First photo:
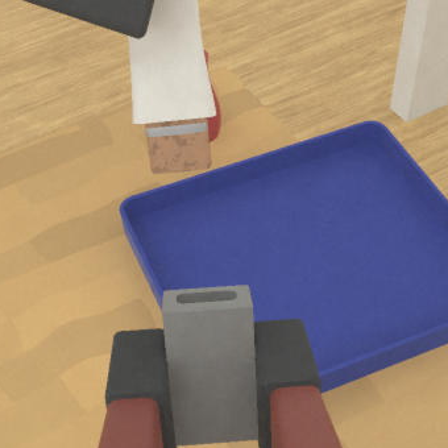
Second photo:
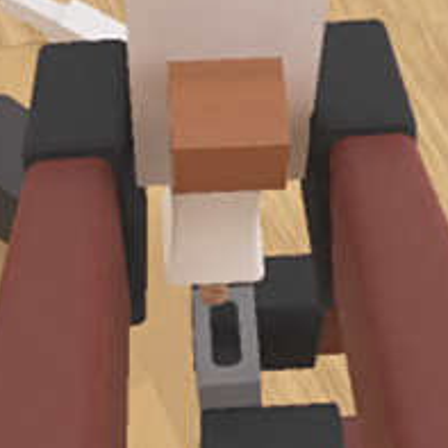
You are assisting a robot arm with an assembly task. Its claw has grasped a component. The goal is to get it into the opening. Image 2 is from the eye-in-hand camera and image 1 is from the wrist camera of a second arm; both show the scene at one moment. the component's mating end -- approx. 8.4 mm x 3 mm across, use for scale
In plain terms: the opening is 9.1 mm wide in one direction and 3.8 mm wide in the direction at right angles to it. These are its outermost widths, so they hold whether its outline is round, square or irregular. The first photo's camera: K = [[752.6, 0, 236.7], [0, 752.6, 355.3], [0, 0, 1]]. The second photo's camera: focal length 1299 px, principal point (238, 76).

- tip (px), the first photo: (181, 168)
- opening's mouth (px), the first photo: (206, 296)
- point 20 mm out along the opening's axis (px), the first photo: (196, 162)
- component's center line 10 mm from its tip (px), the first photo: (172, 94)
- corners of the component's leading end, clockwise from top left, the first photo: (153, 168), (209, 162), (210, 168), (152, 174)
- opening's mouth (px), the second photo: (225, 332)
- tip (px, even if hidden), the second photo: (211, 272)
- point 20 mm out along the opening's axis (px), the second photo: (217, 250)
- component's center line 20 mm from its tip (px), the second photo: (213, 178)
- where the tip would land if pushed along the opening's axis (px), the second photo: (218, 349)
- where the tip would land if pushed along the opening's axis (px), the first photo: (192, 295)
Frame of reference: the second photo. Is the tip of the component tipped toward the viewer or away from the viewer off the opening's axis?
away
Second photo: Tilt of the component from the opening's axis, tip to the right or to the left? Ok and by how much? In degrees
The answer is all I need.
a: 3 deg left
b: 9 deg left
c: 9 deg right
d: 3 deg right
a
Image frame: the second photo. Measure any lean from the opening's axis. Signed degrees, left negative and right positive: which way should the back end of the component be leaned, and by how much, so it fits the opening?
-3°
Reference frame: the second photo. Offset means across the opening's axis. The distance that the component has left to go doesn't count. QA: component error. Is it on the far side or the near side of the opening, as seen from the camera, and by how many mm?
Near side, 2.1 mm
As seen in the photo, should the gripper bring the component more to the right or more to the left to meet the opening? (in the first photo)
It should bring it more to the right.
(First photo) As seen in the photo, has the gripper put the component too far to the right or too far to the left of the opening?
It has put it too far to the left.
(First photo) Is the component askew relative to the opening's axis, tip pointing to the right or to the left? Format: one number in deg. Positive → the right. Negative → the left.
2
